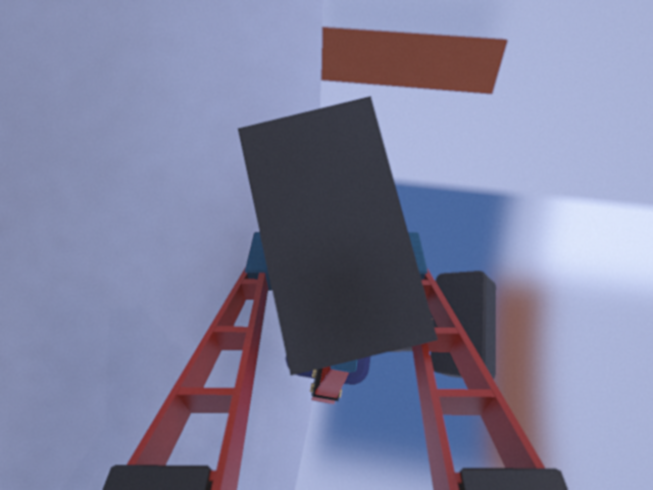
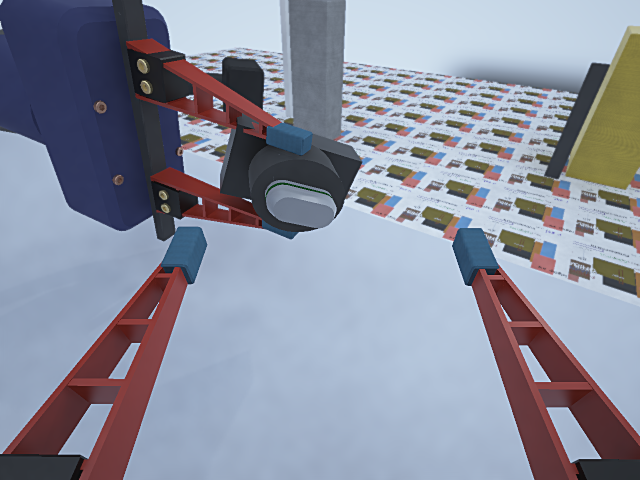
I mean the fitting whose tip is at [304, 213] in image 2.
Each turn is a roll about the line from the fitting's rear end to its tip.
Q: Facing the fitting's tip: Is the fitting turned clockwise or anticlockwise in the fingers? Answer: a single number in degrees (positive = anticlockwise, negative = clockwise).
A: -14
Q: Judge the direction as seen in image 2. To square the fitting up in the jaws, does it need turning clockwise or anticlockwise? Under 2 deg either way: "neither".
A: Anticlockwise
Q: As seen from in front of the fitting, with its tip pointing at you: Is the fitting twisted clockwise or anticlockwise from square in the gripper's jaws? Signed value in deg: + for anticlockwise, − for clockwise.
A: -14
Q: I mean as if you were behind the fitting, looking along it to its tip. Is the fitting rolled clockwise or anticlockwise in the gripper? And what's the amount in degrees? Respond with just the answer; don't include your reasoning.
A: 14 deg anticlockwise
